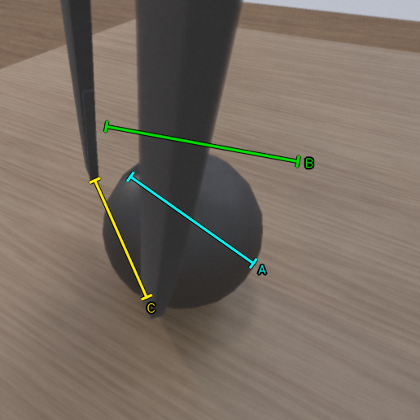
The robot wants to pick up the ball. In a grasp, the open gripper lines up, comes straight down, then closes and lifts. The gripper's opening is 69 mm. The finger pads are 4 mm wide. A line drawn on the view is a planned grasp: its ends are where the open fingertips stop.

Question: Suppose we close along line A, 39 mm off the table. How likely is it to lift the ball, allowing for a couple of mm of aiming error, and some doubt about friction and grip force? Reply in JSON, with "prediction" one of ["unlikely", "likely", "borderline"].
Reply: {"prediction": "likely"}
